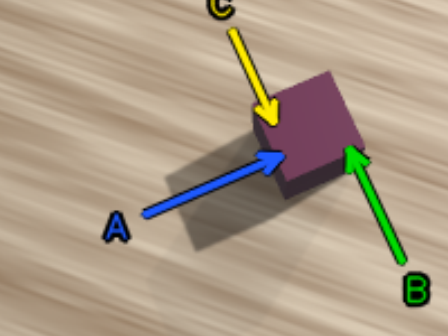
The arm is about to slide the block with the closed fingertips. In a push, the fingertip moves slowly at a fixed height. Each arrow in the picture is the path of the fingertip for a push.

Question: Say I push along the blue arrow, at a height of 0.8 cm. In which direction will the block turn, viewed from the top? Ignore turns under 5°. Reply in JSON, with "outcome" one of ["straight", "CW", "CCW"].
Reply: {"outcome": "straight"}
